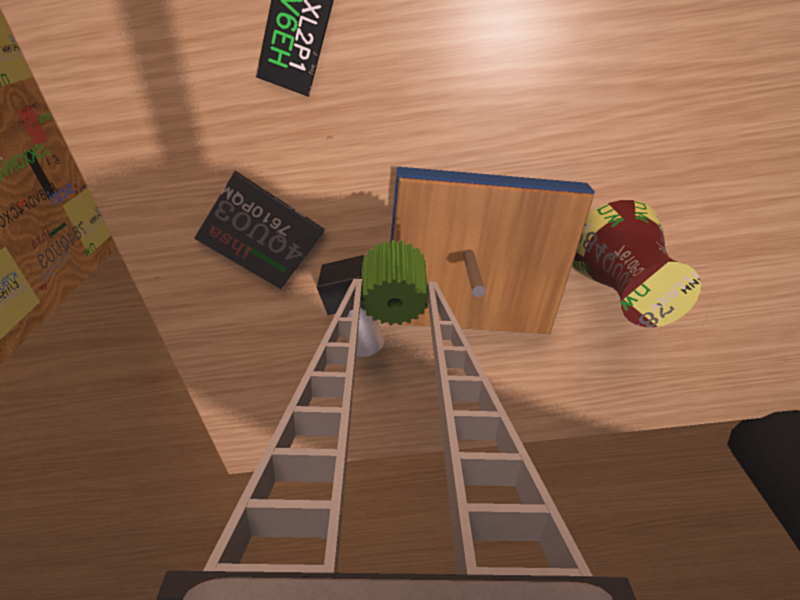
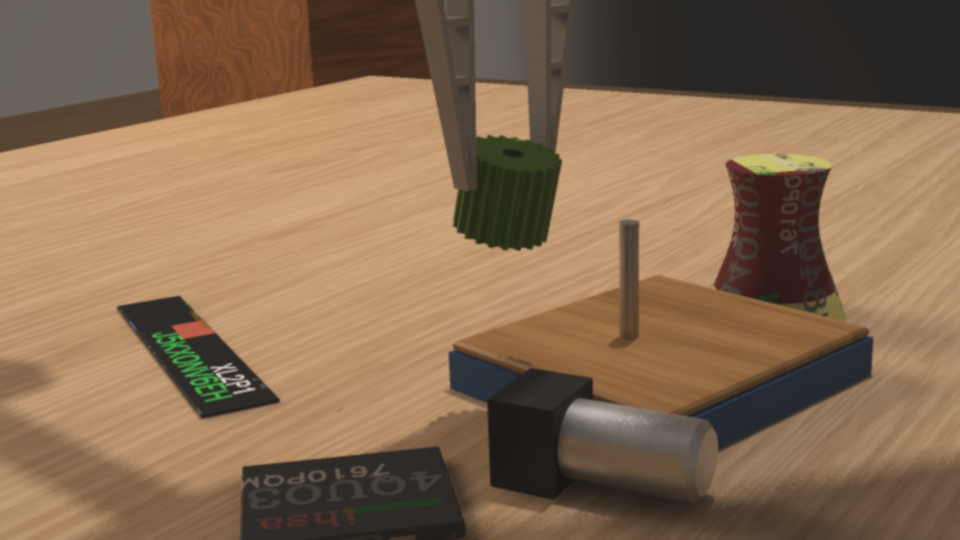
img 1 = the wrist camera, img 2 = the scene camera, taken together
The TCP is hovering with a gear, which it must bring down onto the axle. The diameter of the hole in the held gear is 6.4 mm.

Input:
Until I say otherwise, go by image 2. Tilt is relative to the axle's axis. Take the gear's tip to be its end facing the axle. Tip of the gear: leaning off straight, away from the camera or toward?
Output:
Away
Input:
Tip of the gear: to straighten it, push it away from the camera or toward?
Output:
Toward
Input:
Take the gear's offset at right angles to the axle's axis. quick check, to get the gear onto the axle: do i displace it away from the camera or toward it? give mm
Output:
away from the camera, 20 mm
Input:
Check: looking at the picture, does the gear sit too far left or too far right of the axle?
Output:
Too far left
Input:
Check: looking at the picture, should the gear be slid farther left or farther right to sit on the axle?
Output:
Farther right
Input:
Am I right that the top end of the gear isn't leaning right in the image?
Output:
No
